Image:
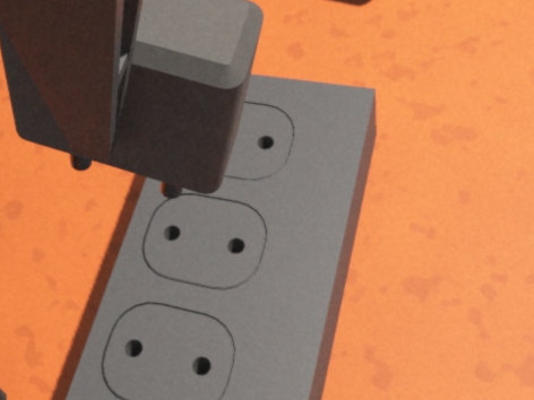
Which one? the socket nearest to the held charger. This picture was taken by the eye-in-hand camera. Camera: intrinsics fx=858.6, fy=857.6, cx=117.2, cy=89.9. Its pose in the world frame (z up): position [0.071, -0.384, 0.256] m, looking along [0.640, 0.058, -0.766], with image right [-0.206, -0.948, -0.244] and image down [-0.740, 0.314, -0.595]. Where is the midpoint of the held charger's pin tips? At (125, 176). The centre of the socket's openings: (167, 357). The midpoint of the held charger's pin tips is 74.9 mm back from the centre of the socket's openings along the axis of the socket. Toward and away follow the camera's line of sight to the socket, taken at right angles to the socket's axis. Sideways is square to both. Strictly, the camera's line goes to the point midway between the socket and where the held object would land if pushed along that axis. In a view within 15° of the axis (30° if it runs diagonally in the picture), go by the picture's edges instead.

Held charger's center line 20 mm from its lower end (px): (126, 125)
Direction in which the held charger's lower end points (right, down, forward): [0.00, 0.55, 0.84]
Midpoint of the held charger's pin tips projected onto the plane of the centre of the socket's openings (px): (192, 321)
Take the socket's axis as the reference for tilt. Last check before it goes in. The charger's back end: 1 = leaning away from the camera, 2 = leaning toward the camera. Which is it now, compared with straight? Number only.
2
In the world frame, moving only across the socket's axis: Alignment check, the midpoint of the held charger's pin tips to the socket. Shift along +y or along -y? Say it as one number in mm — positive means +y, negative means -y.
8.9
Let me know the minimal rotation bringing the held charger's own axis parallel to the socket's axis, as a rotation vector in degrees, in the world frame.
[-13, 8, 0]
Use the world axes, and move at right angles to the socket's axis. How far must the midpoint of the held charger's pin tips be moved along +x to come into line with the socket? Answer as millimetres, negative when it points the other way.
-7.2
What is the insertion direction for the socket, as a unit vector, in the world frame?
[0.00, 0.00, -1.00]
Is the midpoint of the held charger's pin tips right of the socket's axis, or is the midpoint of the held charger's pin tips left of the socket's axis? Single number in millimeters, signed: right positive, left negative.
10.1
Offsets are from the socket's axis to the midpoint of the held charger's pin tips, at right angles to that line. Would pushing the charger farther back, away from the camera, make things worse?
Yes
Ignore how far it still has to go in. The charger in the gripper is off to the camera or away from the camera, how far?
Away from the camera, 5.4 mm.
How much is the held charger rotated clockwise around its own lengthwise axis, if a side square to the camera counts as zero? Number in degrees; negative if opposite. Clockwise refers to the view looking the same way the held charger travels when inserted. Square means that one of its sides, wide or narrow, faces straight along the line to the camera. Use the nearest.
17.7
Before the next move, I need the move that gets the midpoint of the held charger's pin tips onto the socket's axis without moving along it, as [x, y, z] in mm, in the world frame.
[-7.2, 8.9, 0.0]
